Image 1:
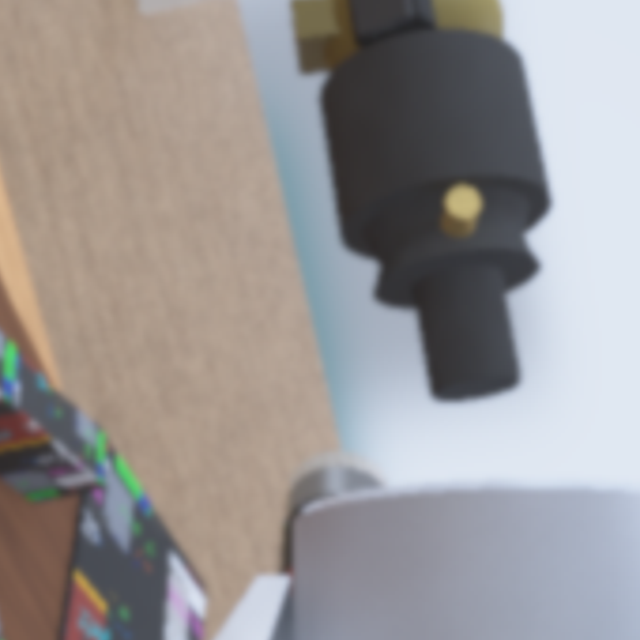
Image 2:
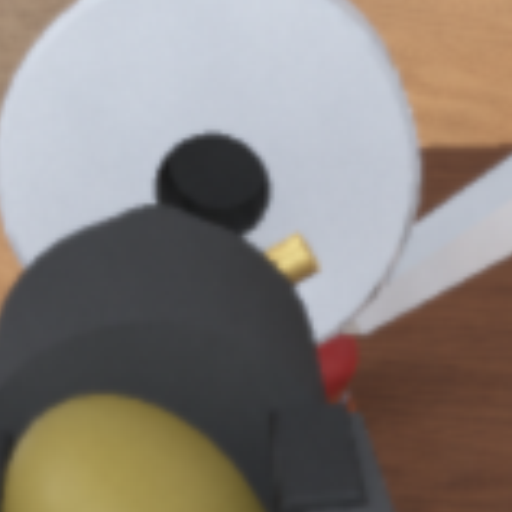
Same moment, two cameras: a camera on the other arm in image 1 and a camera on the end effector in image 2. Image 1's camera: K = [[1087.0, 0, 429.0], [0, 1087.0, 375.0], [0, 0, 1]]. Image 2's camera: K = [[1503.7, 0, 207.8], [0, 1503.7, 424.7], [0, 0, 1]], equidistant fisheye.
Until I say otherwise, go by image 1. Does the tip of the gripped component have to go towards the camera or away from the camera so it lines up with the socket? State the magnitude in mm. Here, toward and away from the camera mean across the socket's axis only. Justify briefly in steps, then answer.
Image 1: tip at (476, 390), socket at (482, 511)
Image 2: tip at (154, 257), socket at (212, 189)
Let g be the gap along the axis, d the offset away from image 1's camera, and s the offset to the right in image 1
s ≈ -0.4 mm
In image 1 it looks 20.1 mm out along the axis: 0.99 g - 0.14 d = 20.1
In image 2 it looks -5.5 mm across the axis (right is positive): -0.78 d - 0.62 s = -5.5
Solving: g = 21.3 mm, d = 7.4 mm
Answer: 7.4 mm towards
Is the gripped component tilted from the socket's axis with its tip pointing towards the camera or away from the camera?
away
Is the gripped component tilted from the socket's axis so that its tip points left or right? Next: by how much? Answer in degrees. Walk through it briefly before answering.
Tip at (476, 390)
50 mm back along its center line: (428, 121)
If it were straight, that would be at (467, 121)
The difference has a component of 39.3 px left
At about 5.58 px/mm, that's 39.3 / 5.58 = 7.0 mm
Its back end leans asin(7.0 / 50) = 8° that way, so its tip points right
Answer: 8° right
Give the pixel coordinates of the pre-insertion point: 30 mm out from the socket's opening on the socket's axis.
(476, 328)
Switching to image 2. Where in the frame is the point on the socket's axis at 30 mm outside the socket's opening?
(198, 251)
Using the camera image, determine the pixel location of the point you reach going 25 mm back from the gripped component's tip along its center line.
(153, 343)
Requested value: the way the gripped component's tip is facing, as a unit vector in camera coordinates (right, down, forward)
[-0.03, -0.51, 0.86]
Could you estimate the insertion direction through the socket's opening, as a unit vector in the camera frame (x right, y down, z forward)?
[0.06, -0.40, 0.91]
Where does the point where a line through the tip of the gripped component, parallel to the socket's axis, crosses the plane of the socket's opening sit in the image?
(168, 213)
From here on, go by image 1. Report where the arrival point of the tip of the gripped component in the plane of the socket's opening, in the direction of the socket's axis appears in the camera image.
(480, 518)
